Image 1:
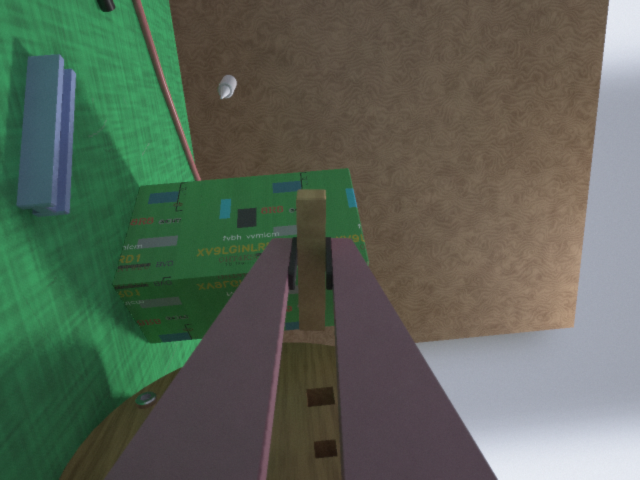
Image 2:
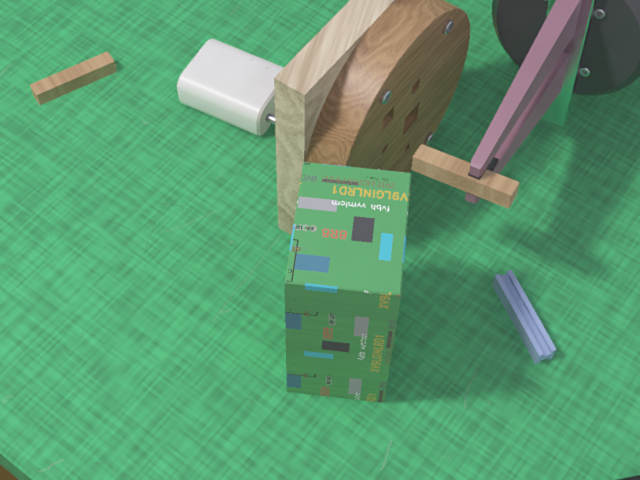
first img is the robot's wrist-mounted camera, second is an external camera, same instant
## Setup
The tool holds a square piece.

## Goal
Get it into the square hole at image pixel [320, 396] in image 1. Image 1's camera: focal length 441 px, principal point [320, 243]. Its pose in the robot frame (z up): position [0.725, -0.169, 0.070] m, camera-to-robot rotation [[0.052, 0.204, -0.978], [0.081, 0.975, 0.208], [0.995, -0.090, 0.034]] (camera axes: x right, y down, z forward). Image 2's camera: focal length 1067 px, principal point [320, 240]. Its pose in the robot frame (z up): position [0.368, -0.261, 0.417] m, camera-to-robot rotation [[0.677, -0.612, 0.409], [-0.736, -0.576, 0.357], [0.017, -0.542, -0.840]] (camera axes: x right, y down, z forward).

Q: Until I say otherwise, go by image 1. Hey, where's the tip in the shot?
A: [312, 323]

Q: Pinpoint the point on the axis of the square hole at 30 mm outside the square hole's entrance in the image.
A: [312, 310]

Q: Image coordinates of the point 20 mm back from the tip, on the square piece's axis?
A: [311, 267]

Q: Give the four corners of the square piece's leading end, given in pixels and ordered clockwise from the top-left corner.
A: [300, 316], [324, 316], [325, 331], [299, 331]

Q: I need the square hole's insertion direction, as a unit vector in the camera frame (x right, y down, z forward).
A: [0.07, 0.94, 0.33]

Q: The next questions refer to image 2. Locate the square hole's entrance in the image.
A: [388, 118]

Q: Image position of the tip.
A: [416, 156]

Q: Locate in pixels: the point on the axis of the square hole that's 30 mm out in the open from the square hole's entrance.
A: [449, 151]

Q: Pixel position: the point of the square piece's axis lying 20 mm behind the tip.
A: [460, 174]

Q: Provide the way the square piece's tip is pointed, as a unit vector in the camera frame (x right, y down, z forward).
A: [-0.87, -0.38, 0.31]

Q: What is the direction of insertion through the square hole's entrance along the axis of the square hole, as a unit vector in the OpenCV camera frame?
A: [-0.81, -0.49, 0.30]

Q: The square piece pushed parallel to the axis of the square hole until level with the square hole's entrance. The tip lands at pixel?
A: [374, 133]

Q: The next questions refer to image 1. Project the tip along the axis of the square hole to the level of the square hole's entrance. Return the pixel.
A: [317, 377]

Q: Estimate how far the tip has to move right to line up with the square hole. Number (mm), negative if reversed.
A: 0

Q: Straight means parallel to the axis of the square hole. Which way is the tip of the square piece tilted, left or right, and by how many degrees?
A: Left, 4 degrees

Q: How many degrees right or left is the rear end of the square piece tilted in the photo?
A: 4° right.

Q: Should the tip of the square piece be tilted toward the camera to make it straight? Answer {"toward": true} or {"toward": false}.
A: {"toward": true}

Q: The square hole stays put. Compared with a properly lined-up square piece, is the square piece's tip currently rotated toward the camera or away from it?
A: The tip is rotated 6° away from the camera.

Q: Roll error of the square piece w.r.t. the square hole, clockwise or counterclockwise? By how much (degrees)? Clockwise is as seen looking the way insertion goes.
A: 4 deg clockwise

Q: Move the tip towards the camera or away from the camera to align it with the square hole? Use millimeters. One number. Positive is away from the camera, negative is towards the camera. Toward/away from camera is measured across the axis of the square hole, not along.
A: -10
